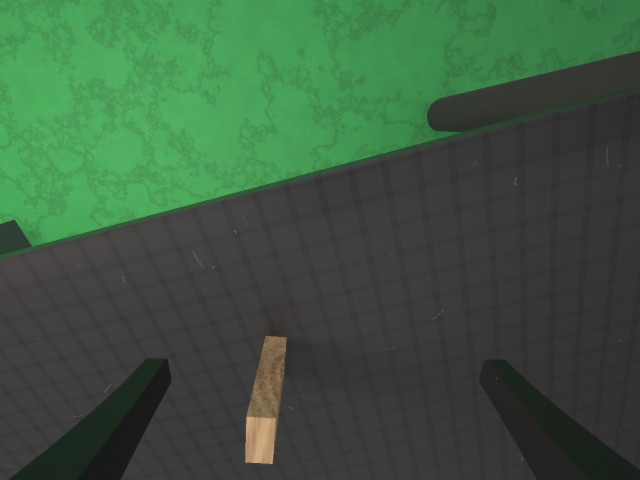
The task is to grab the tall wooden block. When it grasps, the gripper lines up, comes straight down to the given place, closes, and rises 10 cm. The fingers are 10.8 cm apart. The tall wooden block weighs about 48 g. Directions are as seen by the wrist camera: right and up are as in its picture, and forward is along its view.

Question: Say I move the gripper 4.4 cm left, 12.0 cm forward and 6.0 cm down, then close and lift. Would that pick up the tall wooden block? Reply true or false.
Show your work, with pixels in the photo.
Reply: Open fingertips: [191, 379] and [336, 379]
Their height above the table: 6.2 cm
Way in: clear.
Between the pads: nothing. They close 0.5 cm to the side of it.
Answer: false

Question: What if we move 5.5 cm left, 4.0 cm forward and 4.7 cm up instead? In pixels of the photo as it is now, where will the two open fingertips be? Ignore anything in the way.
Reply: [97, 233] and [323, 236]
